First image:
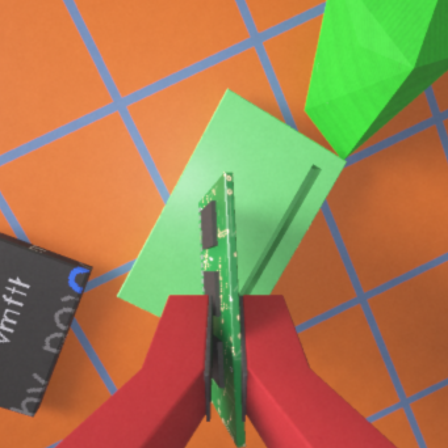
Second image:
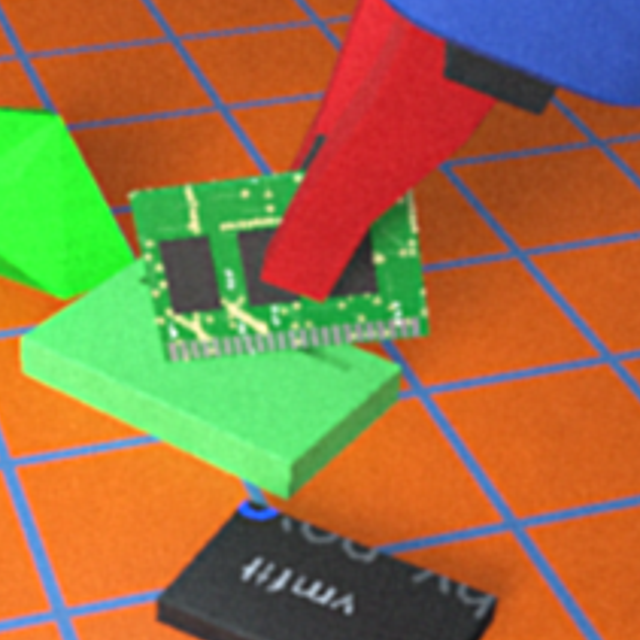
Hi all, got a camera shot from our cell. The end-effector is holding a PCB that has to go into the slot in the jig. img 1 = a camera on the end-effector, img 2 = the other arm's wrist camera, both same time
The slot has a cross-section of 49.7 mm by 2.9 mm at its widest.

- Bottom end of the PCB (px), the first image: (205, 296)
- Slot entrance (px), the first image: (271, 247)
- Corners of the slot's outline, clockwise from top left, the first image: (312, 163), (321, 169), (232, 325), (223, 321)
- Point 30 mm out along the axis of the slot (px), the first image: (303, 271)
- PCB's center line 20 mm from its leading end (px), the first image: (220, 302)
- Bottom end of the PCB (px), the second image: (295, 348)
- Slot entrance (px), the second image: (242, 321)
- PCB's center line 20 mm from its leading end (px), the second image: (278, 247)
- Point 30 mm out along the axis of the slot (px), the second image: (249, 184)
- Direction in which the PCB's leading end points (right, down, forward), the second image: [0.19, 0.84, 0.51]
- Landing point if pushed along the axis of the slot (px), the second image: (293, 383)
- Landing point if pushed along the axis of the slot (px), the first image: (203, 288)
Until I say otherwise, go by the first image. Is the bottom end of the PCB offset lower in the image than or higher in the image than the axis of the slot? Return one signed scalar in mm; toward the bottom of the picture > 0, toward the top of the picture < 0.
11
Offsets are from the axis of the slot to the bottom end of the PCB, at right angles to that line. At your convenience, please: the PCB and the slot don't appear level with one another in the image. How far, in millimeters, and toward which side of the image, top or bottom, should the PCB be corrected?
Toward the top, 11 mm
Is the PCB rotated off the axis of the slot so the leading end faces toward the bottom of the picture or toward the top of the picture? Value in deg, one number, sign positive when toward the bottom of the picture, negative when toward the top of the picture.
12.7
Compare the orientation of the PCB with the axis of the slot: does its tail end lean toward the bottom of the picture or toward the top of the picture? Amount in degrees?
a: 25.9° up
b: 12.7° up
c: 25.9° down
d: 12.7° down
b
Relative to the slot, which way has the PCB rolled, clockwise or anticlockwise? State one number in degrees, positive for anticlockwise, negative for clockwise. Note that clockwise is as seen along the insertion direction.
29.8
